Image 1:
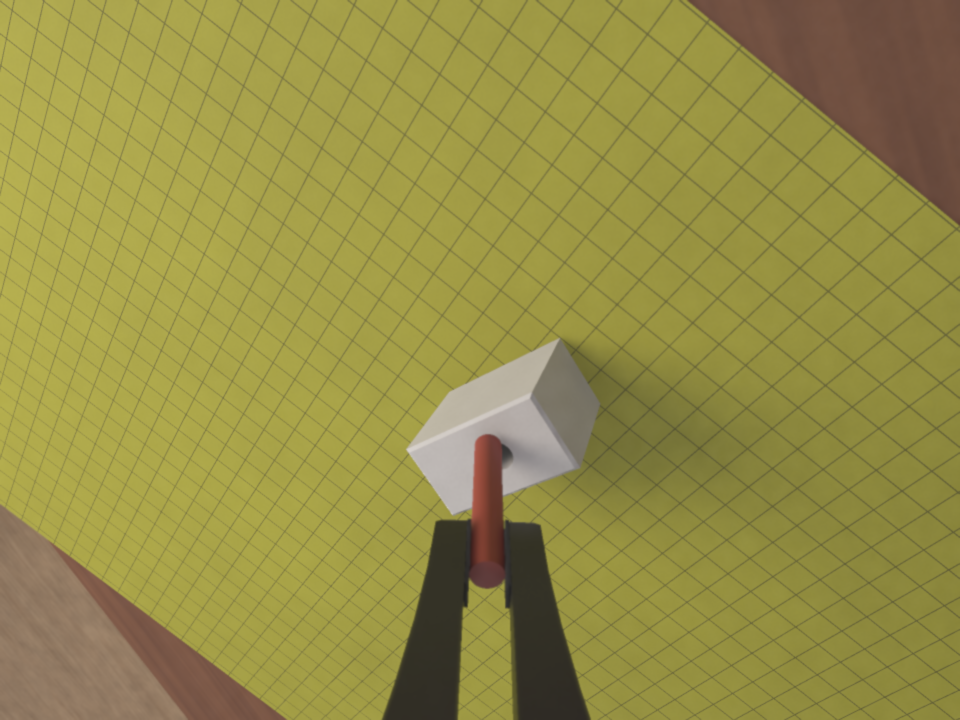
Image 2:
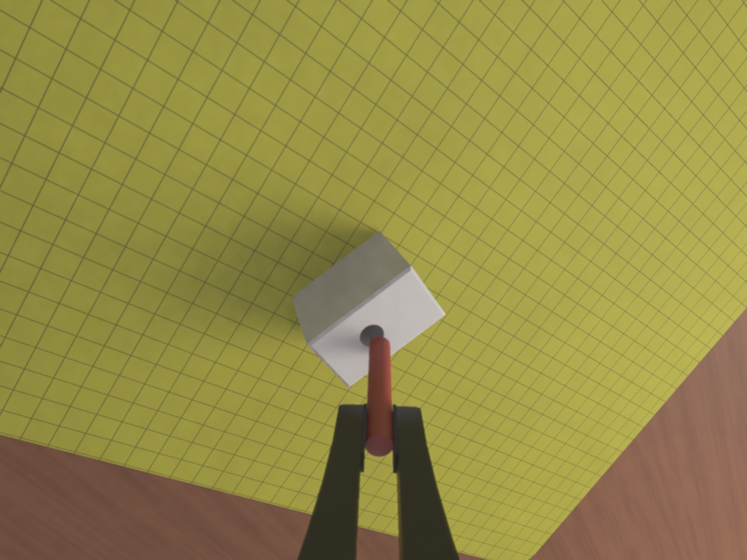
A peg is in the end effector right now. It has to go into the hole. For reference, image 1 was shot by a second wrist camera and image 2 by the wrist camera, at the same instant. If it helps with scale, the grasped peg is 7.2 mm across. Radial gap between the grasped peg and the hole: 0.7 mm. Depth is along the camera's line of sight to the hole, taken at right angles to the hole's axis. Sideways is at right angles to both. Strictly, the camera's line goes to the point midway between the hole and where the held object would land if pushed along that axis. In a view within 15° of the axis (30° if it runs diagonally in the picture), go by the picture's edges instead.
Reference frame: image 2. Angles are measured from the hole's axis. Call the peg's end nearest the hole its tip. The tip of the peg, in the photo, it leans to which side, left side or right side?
right

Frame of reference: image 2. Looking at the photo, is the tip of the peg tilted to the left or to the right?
To the right.

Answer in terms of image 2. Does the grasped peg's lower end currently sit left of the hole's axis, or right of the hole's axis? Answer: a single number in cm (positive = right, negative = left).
0.1

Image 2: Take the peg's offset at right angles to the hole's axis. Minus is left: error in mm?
1 mm

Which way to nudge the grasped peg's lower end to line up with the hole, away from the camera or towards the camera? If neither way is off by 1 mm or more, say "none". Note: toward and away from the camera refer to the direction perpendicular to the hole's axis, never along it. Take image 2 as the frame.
towards

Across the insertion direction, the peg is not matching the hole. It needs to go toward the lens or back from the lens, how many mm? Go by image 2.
Toward the lens, 4 mm.
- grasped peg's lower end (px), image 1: [488, 445]
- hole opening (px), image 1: [497, 456]
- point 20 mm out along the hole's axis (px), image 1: [474, 500]
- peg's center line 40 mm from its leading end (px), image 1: [487, 547]
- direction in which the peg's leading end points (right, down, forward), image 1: [0.00, -0.43, 0.90]
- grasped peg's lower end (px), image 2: [379, 345]
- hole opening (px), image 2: [372, 335]
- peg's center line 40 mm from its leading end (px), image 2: [379, 424]
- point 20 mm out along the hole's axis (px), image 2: [389, 368]
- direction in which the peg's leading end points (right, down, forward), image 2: [0.00, -0.43, 0.90]
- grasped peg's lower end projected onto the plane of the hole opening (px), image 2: [378, 343]
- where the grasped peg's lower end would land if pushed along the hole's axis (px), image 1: [489, 443]
